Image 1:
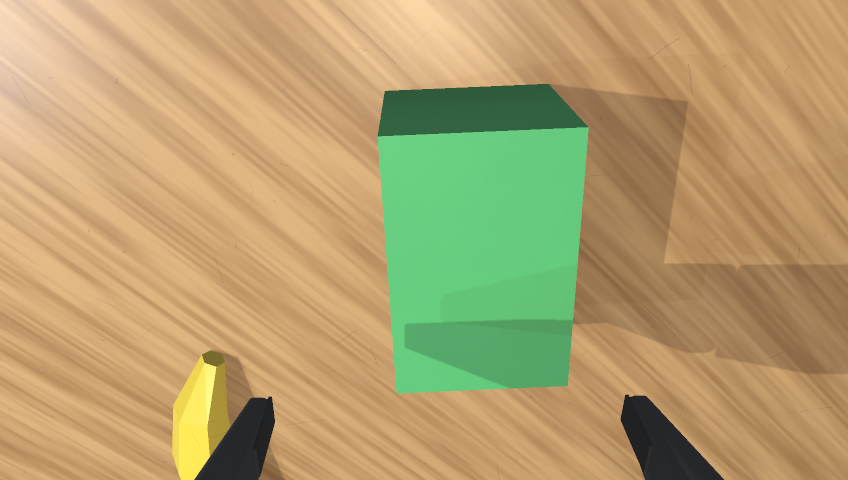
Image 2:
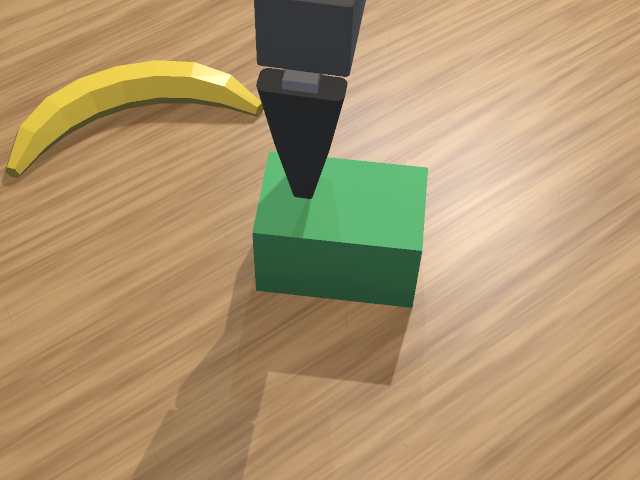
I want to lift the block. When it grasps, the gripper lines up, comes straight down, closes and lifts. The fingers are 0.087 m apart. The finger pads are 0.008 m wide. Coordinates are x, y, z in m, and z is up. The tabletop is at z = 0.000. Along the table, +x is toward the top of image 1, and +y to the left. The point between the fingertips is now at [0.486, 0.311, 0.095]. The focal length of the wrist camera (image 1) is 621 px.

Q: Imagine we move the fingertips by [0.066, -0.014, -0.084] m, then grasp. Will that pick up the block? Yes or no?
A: Yes

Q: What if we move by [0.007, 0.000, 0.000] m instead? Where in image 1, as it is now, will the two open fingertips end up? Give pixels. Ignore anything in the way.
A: [270, 385] and [626, 383]

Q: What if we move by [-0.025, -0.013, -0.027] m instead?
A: [343, 410] and [625, 408]

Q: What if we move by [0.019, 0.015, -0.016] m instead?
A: [218, 309] and [554, 309]

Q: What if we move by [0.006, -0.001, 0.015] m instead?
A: [263, 433] and [651, 430]

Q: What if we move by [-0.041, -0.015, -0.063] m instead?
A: [360, 377] and [594, 376]
